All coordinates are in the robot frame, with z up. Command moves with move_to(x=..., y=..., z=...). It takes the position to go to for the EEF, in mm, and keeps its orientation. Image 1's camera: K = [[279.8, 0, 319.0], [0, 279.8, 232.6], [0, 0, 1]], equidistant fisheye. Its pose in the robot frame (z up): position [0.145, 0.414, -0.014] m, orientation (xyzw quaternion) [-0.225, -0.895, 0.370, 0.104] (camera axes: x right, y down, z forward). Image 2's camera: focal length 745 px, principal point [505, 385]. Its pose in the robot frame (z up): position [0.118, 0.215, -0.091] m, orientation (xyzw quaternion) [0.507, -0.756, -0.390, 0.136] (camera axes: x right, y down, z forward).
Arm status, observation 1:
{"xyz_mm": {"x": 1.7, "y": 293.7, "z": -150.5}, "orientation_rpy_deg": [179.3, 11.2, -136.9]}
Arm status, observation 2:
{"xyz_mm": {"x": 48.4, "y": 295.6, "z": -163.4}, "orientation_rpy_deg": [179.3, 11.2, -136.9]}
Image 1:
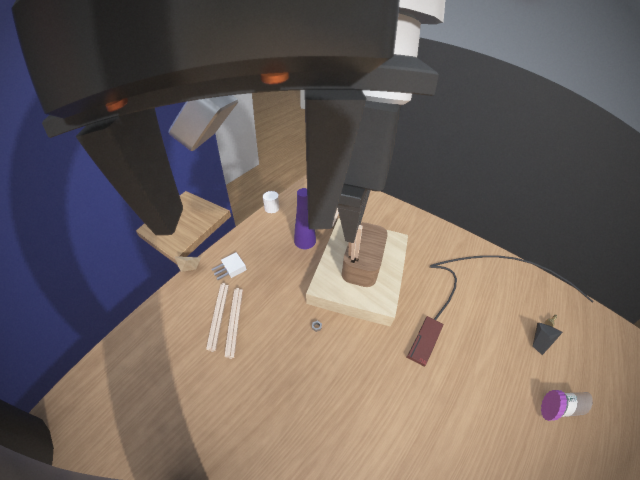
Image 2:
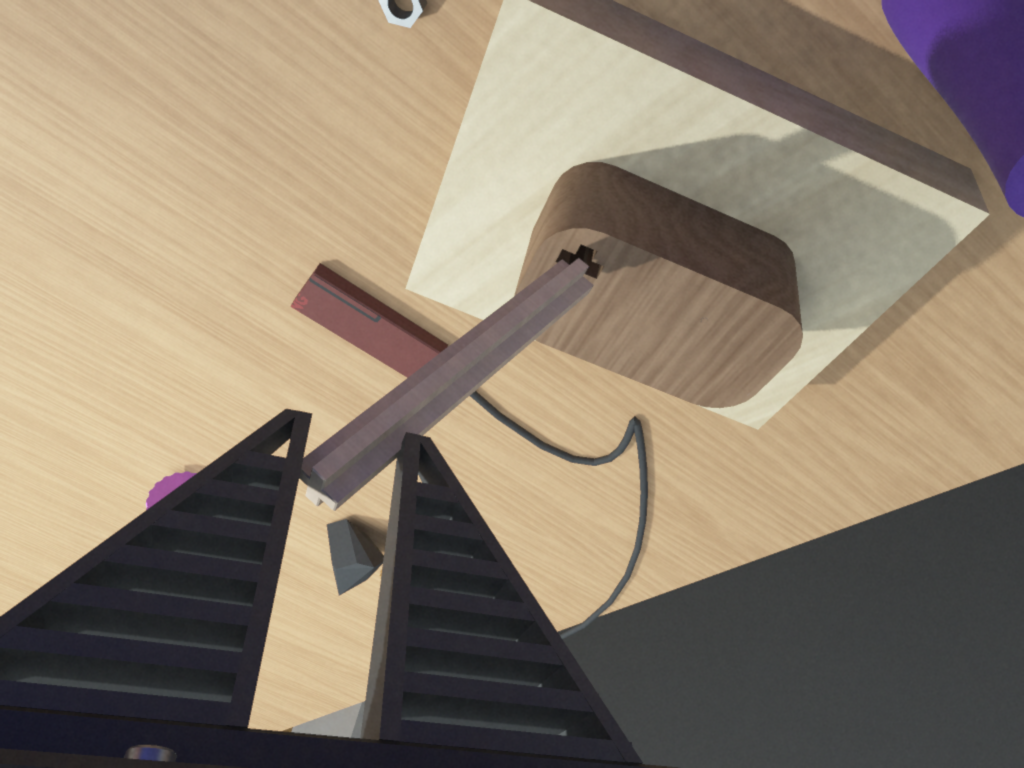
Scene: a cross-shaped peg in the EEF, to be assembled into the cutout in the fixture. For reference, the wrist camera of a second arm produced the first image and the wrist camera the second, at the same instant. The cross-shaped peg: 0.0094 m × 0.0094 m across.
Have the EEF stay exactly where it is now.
move_to(x=48.4, y=295.6, z=-163.4)
